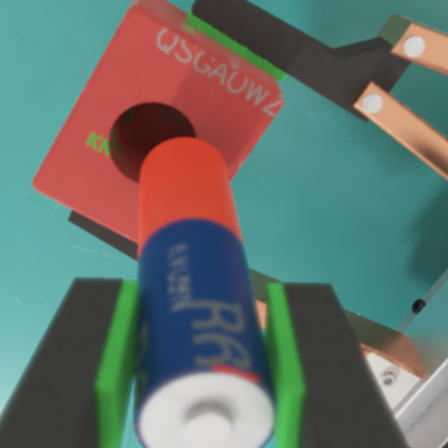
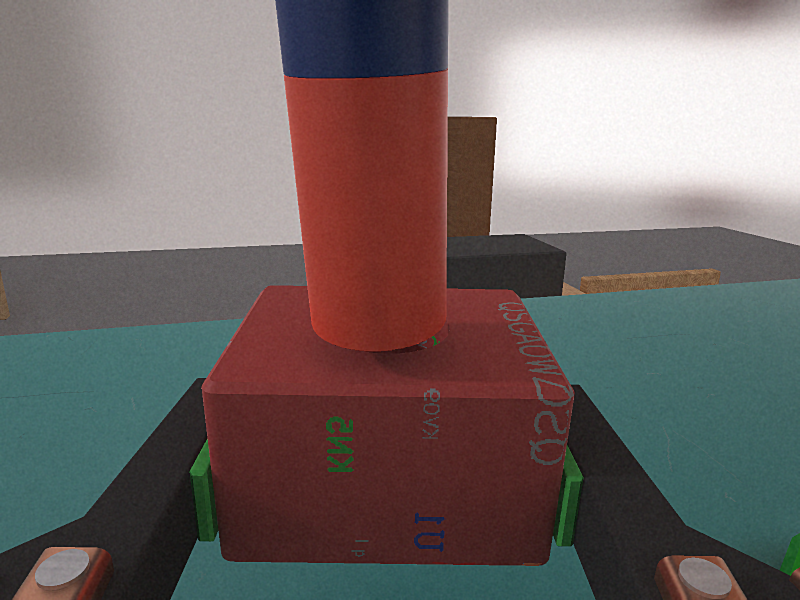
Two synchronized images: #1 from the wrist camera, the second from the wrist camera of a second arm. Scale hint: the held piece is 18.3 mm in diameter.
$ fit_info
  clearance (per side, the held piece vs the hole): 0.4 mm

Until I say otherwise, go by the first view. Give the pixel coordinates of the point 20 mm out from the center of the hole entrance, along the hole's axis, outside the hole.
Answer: (148, 182)
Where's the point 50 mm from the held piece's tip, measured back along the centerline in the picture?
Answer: (199, 339)
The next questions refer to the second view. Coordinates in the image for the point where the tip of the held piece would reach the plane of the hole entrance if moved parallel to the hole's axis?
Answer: (378, 349)
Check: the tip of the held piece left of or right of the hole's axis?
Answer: left
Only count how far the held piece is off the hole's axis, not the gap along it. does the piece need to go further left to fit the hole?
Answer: no
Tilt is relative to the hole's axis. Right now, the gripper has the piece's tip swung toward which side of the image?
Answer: Right
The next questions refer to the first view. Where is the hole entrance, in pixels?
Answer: (153, 145)
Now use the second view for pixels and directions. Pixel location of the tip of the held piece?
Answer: (379, 318)
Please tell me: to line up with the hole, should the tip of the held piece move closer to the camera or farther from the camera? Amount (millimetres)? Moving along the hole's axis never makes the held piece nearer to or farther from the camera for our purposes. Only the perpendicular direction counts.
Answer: farther, 8.4 mm
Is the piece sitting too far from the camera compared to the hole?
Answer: No
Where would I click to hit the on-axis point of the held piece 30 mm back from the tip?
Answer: (366, 84)
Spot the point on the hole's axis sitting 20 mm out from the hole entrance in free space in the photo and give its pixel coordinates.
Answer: (389, 195)
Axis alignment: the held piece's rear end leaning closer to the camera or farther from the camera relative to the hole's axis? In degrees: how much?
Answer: closer, 5°
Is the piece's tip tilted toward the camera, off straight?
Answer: No.
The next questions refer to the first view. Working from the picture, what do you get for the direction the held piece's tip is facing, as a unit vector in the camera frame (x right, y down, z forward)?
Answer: [-0.08, -0.47, 0.88]
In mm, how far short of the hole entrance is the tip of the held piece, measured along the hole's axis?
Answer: 4.7 mm
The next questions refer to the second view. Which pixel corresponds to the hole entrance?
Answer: (387, 325)
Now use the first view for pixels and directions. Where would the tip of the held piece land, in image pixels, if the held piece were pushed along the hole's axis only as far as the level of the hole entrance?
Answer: (184, 167)
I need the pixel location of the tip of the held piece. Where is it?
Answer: (184, 176)
